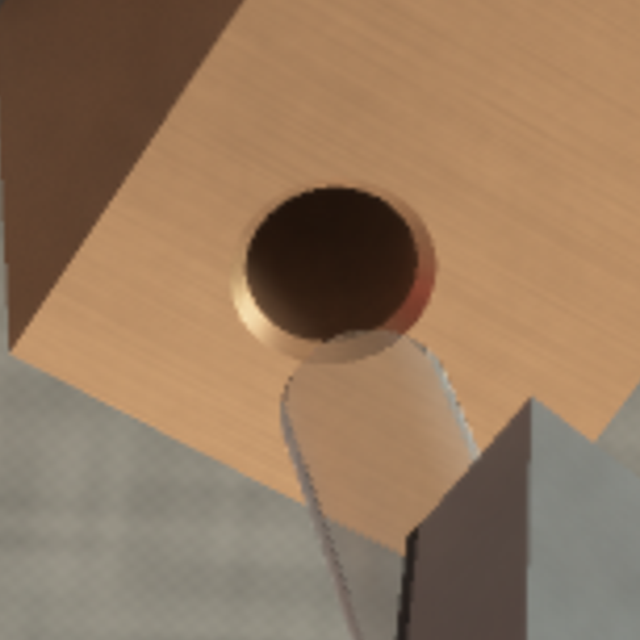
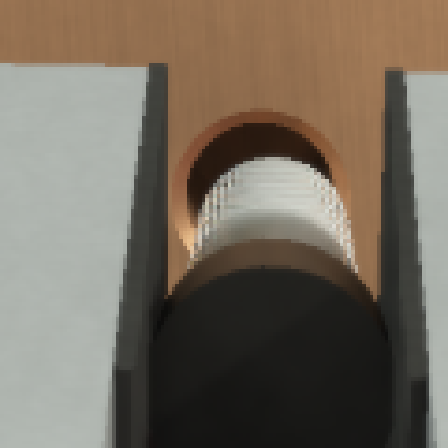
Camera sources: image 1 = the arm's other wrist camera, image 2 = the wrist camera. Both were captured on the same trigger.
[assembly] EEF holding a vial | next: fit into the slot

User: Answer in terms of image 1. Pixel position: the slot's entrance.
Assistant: [333, 272]
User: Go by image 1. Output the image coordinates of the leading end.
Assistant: [362, 398]
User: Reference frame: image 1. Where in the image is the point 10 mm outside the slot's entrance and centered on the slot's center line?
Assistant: [351, 350]
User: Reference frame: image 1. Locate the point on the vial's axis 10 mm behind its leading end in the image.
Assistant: [397, 490]
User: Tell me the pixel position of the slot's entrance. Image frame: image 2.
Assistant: [260, 198]
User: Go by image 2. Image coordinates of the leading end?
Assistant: [273, 230]
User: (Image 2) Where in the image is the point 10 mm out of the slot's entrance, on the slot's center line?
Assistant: [263, 227]
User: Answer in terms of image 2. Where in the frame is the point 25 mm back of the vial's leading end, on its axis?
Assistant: [272, 286]
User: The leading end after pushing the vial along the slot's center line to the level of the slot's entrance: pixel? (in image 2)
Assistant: [268, 189]
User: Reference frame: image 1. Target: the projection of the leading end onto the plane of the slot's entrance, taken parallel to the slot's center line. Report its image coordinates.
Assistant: [336, 285]
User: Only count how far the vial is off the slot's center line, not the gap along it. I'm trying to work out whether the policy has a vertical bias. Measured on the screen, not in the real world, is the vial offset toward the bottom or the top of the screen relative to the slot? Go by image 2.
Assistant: Top
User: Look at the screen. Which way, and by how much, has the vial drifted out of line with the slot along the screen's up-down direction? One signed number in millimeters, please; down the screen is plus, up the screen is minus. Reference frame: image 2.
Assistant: -1 mm
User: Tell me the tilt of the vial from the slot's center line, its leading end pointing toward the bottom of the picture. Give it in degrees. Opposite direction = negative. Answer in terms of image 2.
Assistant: 4
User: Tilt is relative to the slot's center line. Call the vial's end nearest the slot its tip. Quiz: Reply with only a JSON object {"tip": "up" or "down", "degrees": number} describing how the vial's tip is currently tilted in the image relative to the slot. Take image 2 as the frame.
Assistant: {"tip": "down", "degrees": 4}
